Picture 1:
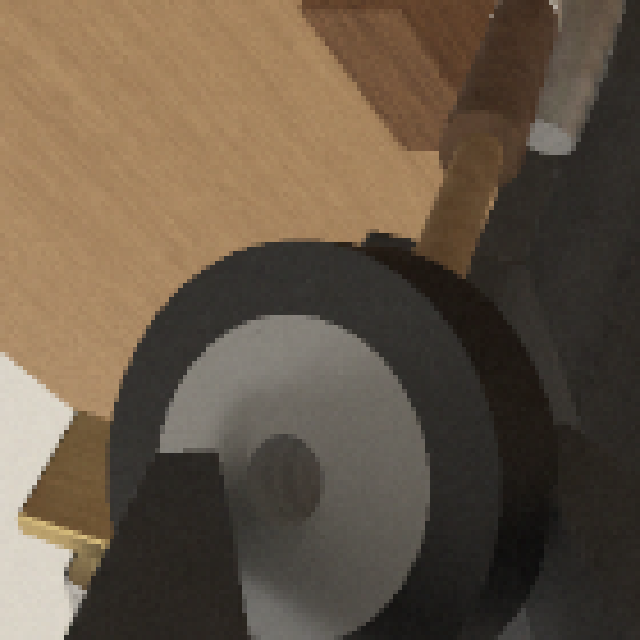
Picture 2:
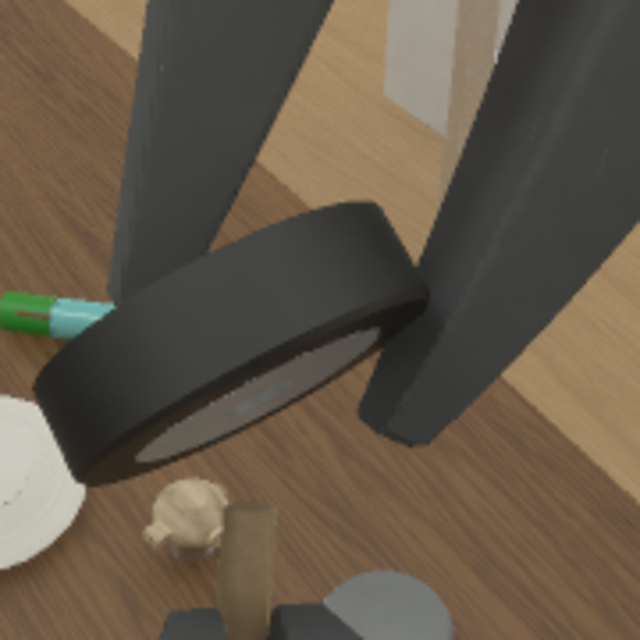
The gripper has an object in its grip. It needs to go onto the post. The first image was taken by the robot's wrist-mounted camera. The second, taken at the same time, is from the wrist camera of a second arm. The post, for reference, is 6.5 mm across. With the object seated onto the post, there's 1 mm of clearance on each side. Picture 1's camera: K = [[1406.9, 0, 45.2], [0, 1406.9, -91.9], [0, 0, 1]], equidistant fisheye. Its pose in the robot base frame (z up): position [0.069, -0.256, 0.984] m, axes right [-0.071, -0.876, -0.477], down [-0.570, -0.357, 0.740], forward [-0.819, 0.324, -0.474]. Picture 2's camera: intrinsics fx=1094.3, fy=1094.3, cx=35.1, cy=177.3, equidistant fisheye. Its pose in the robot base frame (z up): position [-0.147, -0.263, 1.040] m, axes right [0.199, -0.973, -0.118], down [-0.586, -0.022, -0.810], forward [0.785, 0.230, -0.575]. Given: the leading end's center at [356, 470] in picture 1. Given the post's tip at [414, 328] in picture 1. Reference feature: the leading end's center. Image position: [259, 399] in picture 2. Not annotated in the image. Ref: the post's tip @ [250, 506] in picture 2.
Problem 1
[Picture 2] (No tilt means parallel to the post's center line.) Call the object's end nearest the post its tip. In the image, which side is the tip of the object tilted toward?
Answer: Right

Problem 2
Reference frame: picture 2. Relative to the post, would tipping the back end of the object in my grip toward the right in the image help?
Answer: Yes

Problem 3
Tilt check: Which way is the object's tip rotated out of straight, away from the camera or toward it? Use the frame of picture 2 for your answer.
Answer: The tip is rotated 16° toward the camera.

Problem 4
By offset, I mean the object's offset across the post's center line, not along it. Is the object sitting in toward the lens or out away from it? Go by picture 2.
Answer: in

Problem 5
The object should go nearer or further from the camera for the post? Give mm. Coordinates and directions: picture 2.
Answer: Further, 9.0 mm.
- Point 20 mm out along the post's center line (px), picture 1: [372, 431]
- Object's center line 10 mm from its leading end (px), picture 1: [293, 480]
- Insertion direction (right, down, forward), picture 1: [0.41, -0.20, 0.89]
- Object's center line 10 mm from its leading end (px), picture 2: [218, 320]
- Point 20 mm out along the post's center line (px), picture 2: [259, 339]
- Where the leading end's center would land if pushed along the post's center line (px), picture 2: [251, 524]
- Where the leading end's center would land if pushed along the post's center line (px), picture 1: [386, 397]
